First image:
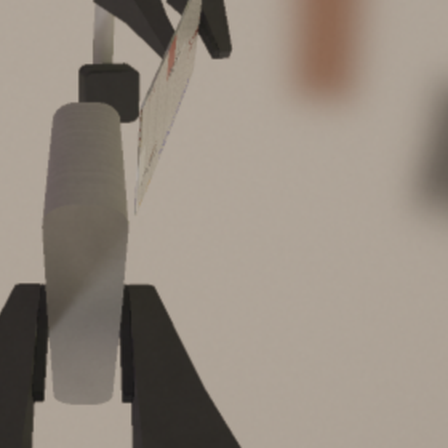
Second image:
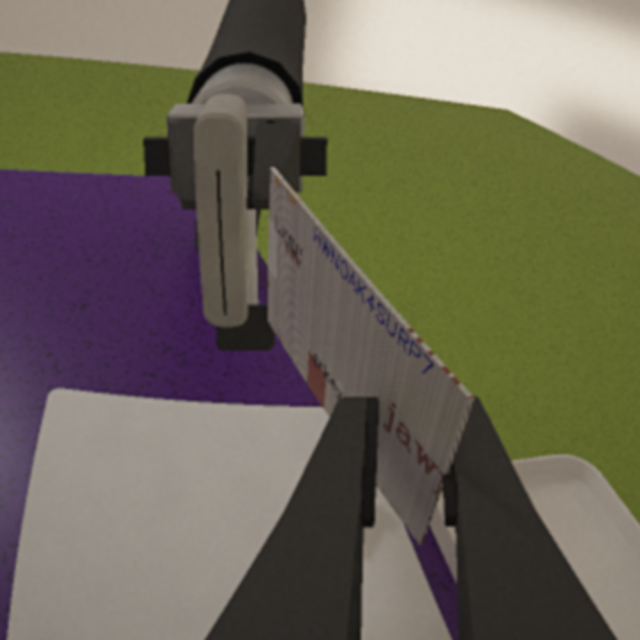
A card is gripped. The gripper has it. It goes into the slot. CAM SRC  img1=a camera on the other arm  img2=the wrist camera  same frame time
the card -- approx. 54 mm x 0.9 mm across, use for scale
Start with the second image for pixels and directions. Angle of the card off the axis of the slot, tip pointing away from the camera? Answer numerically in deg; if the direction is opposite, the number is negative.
-10
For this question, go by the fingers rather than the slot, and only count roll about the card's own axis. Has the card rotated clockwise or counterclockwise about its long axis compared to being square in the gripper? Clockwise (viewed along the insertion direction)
clockwise
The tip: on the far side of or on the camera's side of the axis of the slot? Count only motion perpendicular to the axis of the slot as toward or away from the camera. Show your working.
The second image: tip at (269, 250), slot at (221, 246)
The first image: tip at (137, 168), slot at (85, 204)
Let g be the gap along the axis, d the offset away from the second image's camera, and s the offset to the right in the second image
s ≈ 15.2 mm
In the second image it looks -1.5 mm out along the axis: 0.42 g + 0.91 d - 0.08 s = -1.5
In the first image it looks 11.6 mm out along the axis: 0.68 g + 0.73 d + 0.08 s = 11.6
Solving: g = 30.9 mm, d = -14.6 mm
Answer: camera's side
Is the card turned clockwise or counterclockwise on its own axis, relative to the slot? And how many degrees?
0°
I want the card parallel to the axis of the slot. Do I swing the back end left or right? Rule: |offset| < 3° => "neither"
left
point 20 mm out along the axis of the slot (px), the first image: (85, 157)
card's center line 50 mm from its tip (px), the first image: (177, 73)
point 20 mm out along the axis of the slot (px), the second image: (216, 273)
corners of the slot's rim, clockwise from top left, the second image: (216, 173), (220, 173), (227, 313), (223, 313)
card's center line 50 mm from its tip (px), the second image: (353, 368)
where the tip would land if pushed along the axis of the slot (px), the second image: (269, 212)
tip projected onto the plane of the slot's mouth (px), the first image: (145, 236)
